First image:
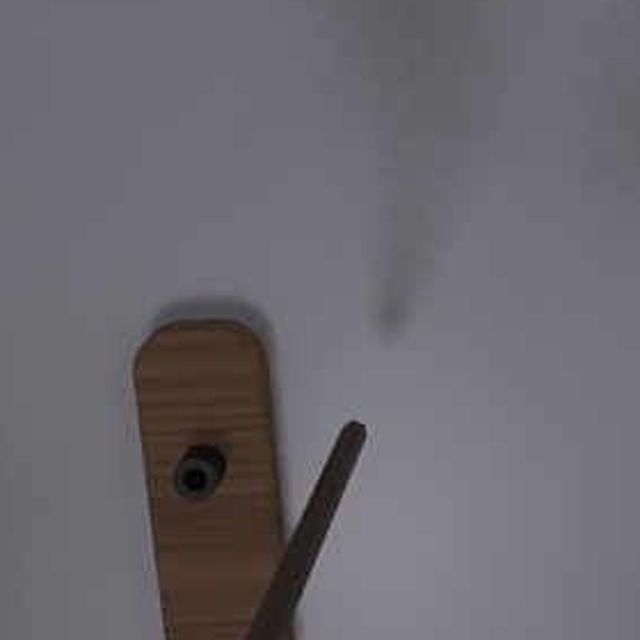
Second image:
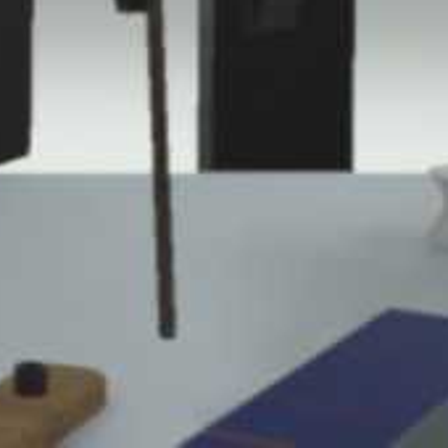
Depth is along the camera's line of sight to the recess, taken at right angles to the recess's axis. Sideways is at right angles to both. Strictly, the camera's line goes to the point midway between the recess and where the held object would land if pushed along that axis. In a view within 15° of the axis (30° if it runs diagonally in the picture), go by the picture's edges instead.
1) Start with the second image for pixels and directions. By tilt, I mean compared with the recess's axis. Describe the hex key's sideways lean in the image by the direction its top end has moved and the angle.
Left, 3°
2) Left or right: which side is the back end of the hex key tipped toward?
Left
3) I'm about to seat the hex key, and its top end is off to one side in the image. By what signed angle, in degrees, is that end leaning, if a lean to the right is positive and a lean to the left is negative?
-3°
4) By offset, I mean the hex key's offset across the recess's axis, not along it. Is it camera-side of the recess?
Yes.
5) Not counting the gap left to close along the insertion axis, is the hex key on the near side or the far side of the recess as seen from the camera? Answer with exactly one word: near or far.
near
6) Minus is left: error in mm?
26.9 mm
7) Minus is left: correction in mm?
-26.9 mm
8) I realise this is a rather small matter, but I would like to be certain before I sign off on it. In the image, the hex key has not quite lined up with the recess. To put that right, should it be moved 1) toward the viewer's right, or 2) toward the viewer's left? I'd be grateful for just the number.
2
